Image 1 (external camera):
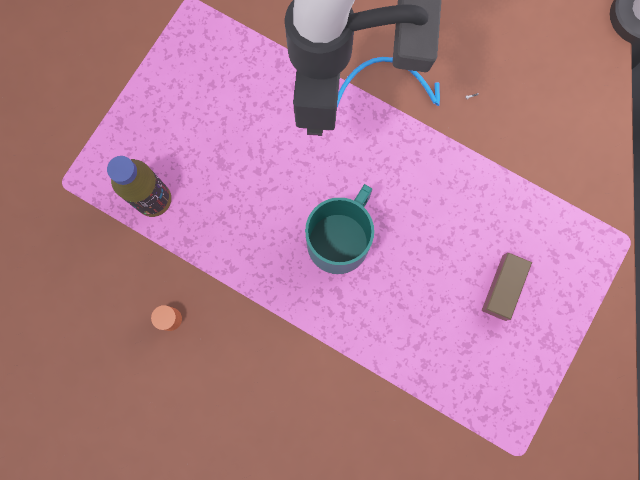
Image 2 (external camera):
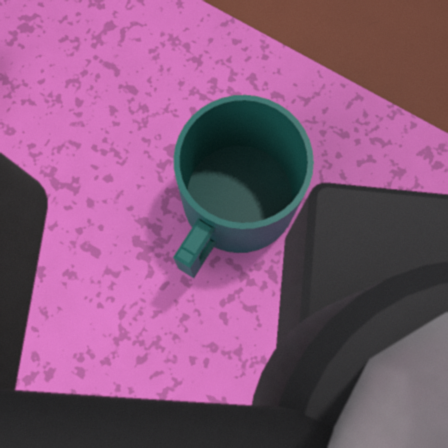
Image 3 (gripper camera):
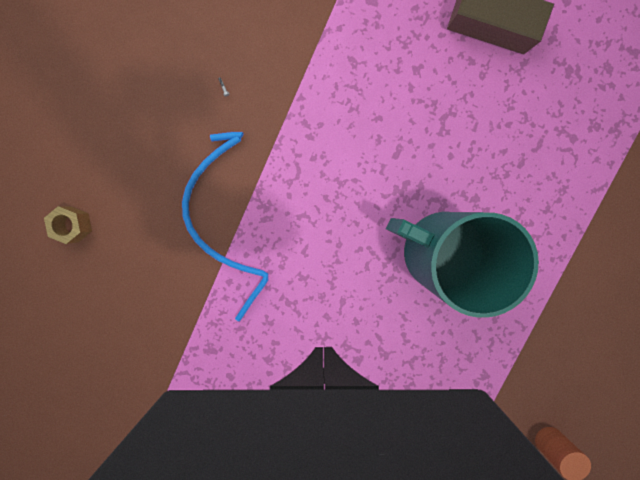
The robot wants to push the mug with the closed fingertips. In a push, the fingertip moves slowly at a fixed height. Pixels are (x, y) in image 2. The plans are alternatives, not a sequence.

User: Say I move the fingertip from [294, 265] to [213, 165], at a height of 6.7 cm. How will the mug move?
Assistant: It slides, and turns clockwise by about 30° (seen from above).

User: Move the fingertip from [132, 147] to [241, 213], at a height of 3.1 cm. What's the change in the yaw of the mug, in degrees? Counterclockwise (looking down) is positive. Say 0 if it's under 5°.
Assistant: 20
